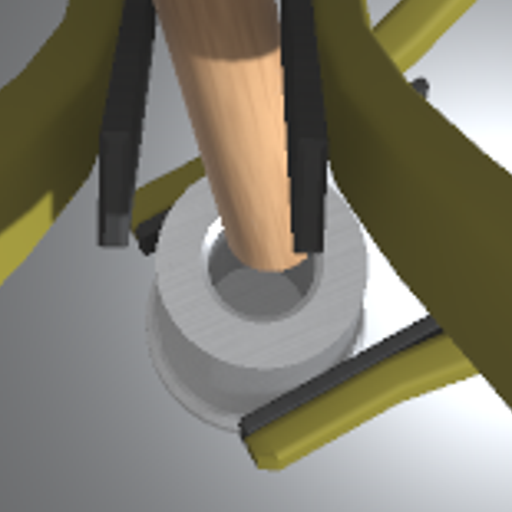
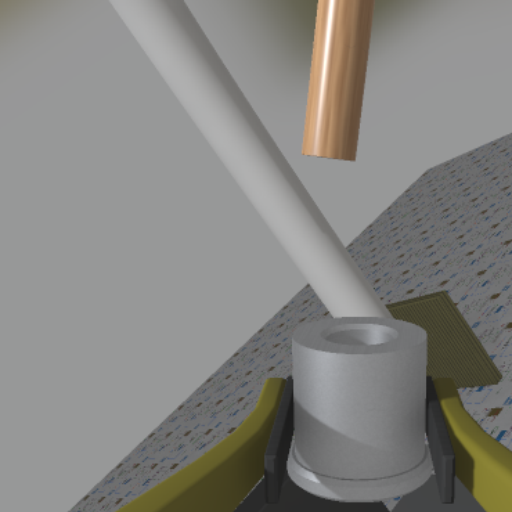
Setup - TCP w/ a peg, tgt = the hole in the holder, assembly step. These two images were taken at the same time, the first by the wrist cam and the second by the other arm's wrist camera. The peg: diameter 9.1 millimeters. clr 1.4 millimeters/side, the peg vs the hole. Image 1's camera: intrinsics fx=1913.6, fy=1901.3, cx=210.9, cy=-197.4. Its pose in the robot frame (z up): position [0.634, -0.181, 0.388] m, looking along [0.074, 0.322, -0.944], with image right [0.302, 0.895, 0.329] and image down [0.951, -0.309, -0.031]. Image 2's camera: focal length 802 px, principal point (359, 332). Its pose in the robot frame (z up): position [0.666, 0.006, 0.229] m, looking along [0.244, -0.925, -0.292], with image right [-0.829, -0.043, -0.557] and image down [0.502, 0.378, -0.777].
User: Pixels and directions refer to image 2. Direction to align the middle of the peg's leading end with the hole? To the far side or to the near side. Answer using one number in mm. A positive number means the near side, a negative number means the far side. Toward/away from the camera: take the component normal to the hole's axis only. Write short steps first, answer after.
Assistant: Image 2: tip at (328, 157), hole at (359, 333)
Image 1: tip at (272, 226), hole at (262, 261)
Let g be the gap along the axis, d the offset away from image 2's camera, and s the offset to the right in image 2
s ≈ -5.0 mm
In image 2 it looks 29.6 mm out along the axis: 0.96 g + 0.28 d + 0.01 s = 29.6
In image 1 it looks 0.6 mm across the axis (right is positive): -0.81 d - 0.59 s = 0.6
Solving: g = 30.0 mm, d = 2.9 mm
Answer: 2.9
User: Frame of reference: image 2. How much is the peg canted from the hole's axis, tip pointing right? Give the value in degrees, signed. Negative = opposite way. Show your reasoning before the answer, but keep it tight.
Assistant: Tip at (328, 157)
20 mm back along its center line: (342, 33)
If it were straight, that would be at (326, 31)
The difference has a component of 16.0 px right
At about 6.16 px/mm, that's 16.0 / 6.16 = 2.6 mm
Its back end leans asin(2.6 / 20) = 7° that way, so its tip points left
Answer: -7
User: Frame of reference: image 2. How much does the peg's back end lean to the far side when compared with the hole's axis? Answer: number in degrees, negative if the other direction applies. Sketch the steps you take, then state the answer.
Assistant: If it were straight, the peg would be seen about 86° from end-on
It's seen about 91° from end-on
Its back end leans 91 - 86 = 5° to the far side, so its tip points to the near side
Answer: 5
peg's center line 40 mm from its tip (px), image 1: (222, 29)
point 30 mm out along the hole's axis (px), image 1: (272, 168)
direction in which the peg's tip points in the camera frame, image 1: [0.12, 0.57, 0.81]
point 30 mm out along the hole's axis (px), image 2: (358, 159)
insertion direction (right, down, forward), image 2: [0.00, 0.96, 0.28]
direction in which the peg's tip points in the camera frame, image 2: [-0.12, 0.97, 0.19]
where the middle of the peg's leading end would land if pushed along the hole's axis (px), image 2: (331, 329)
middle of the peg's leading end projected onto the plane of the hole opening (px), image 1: (261, 313)
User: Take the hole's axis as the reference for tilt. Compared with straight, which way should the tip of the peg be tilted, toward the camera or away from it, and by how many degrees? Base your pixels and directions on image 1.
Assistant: Away from the camera, 3°
